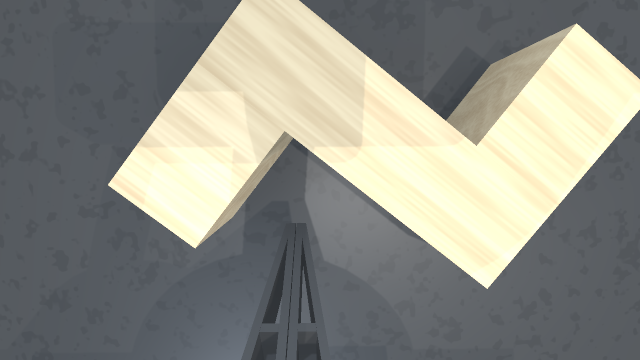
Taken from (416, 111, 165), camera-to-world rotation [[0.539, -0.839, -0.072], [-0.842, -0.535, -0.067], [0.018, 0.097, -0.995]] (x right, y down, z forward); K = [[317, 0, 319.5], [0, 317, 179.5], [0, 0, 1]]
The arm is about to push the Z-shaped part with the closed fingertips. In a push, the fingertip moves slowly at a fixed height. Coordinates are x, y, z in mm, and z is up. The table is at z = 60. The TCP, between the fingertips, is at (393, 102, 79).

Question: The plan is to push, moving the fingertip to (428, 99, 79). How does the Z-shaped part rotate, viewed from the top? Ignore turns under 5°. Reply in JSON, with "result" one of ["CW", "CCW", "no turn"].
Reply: {"result": "no turn"}
